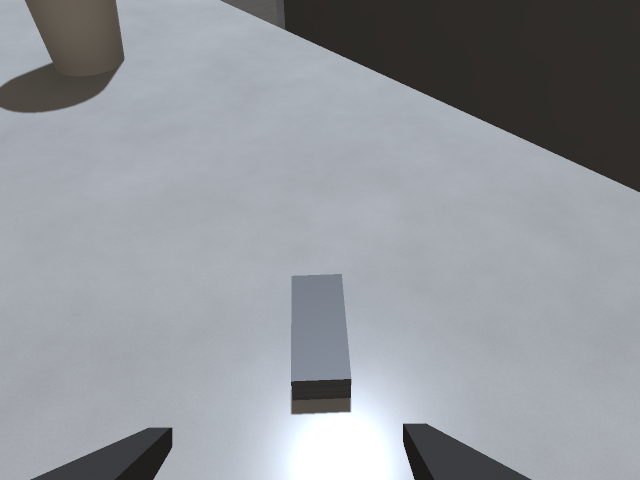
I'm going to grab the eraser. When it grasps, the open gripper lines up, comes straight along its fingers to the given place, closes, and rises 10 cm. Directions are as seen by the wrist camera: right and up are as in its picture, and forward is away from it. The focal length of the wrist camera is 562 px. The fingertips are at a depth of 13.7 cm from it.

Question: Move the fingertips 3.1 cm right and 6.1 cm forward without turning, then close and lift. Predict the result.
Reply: A finger hits the eraser on the way in.
